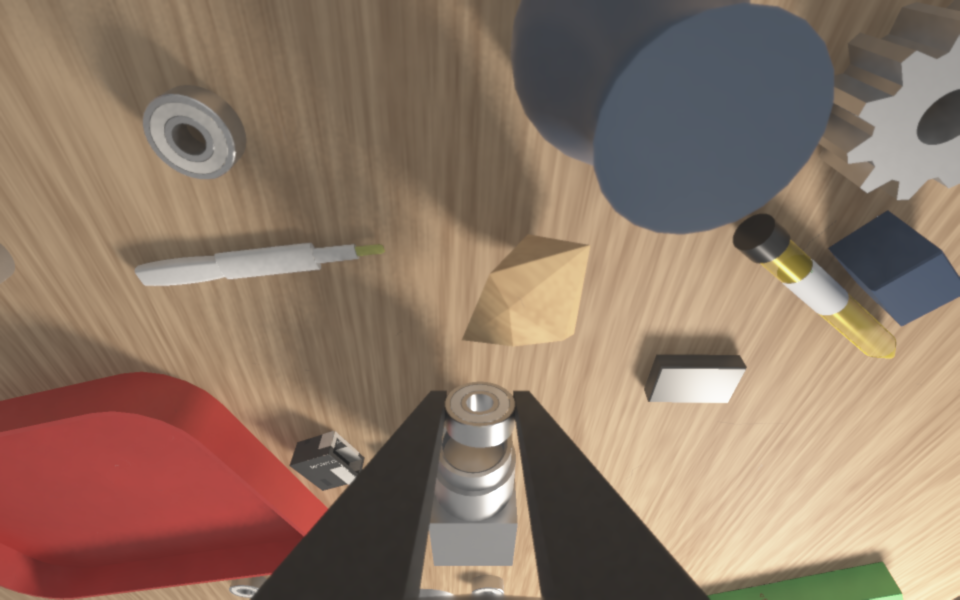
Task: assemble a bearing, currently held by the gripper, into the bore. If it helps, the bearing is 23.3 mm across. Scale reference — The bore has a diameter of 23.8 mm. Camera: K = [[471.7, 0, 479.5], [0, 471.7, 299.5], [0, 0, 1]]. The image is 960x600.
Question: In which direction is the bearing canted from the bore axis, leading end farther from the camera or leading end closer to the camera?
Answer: Closer
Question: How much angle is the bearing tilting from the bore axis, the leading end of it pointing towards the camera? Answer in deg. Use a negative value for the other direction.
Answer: 12.8
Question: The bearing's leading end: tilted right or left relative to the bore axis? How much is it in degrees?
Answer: Right, 0.4°
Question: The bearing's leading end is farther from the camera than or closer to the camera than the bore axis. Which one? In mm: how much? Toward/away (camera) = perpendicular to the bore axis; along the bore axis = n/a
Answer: Closer, 7 mm
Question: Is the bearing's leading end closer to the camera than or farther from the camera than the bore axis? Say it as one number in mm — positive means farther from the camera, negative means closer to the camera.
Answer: -7
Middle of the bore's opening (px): (473, 441)
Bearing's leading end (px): (479, 422)
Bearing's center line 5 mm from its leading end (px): (479, 410)
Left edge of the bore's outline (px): (442, 441)
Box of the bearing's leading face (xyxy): [445, 400, 514, 447]
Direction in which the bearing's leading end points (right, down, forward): [0.00, 0.89, 0.45]
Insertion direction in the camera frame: [-0.01, 0.77, 0.64]
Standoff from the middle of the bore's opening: 23 mm
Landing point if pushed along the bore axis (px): (479, 459)
